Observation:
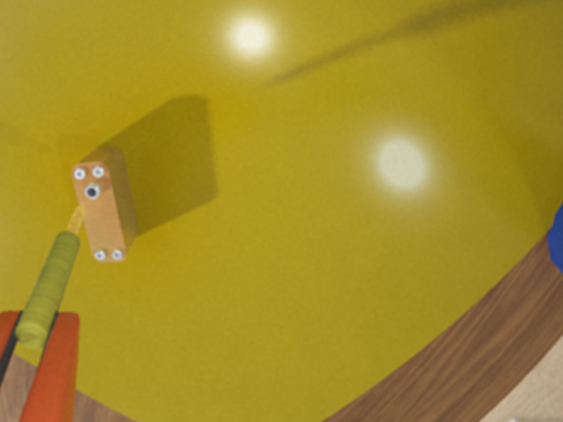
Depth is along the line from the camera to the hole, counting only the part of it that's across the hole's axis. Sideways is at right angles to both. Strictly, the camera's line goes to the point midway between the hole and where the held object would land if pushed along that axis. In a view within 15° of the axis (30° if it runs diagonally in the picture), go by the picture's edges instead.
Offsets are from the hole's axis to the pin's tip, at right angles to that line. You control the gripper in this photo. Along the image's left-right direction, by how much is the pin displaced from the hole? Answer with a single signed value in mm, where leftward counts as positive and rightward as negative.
-1.1 mm
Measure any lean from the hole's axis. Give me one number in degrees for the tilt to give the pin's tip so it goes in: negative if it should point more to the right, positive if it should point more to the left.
-9°
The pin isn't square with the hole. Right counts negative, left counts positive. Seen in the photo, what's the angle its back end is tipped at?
-9°
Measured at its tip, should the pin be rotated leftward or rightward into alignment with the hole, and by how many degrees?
Rightward, 9°
